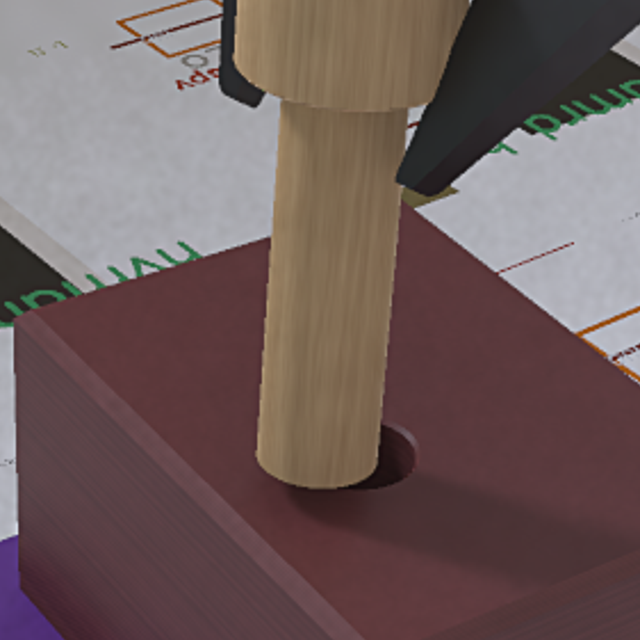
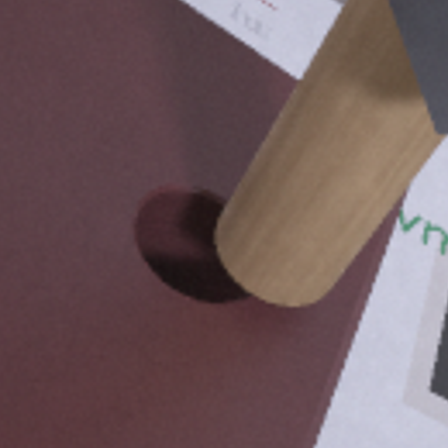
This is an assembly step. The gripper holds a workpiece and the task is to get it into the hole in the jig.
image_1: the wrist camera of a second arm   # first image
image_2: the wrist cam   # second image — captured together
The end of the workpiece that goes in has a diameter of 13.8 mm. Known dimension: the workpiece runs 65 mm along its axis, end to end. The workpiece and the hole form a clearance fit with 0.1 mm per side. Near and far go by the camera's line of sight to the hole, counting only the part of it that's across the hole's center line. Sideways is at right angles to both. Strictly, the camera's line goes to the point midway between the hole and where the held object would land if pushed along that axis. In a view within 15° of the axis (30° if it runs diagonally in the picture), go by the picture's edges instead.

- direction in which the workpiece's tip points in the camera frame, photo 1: [-0.08, 0.90, 0.42]
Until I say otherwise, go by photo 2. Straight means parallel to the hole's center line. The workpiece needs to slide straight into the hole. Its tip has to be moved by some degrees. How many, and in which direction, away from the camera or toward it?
4 degrees, toward the camera.
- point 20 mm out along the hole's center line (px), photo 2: (286, 130)
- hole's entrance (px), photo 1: (356, 451)
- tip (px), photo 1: (316, 456)
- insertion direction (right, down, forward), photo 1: [-0.06, 0.86, 0.51]
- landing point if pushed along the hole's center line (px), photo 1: (315, 479)
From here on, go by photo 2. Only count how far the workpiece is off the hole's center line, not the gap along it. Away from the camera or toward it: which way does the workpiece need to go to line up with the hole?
toward
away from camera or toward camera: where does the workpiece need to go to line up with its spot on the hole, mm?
toward camera, 3 mm
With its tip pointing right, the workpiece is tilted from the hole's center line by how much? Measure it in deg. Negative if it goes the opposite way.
4
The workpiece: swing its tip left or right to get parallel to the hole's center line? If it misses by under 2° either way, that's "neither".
left
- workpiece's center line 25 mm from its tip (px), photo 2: (374, 106)
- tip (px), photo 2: (277, 250)
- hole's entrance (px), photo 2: (201, 243)
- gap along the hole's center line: 3 mm
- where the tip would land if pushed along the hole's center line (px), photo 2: (265, 265)
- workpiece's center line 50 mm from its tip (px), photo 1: (349, 49)
